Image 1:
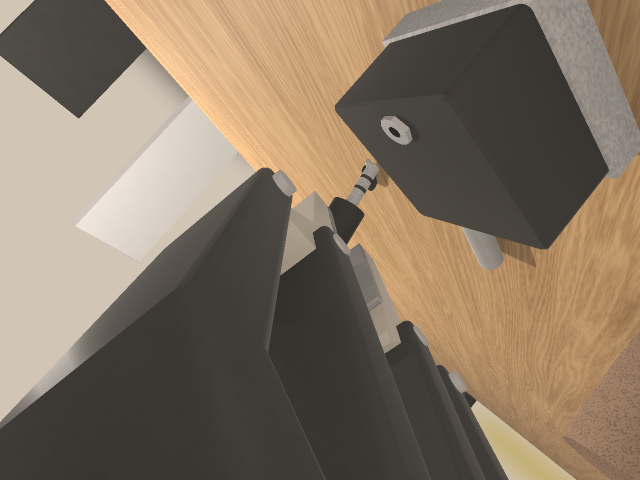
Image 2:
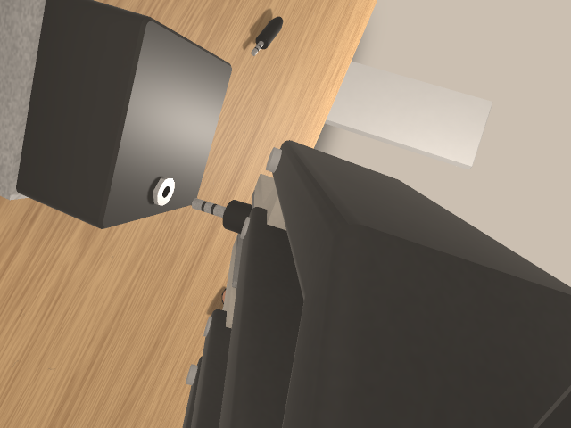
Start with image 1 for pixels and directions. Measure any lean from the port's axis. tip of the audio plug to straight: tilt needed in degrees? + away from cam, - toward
-4°
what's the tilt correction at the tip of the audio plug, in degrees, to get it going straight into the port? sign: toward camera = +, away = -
+4°
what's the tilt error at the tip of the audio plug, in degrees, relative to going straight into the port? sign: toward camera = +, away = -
-4°
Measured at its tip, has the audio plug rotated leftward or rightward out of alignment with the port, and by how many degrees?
Leftward, 9°
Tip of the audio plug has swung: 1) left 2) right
1
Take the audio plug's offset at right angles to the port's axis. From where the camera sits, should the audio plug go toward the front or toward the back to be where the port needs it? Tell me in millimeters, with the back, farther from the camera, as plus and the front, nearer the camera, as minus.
+2 mm
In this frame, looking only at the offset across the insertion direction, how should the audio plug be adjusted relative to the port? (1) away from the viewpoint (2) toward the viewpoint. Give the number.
1
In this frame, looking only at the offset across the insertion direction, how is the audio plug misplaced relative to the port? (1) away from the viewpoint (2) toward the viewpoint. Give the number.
2
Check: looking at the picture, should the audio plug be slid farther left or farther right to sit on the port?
Farther left
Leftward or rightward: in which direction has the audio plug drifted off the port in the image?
Rightward
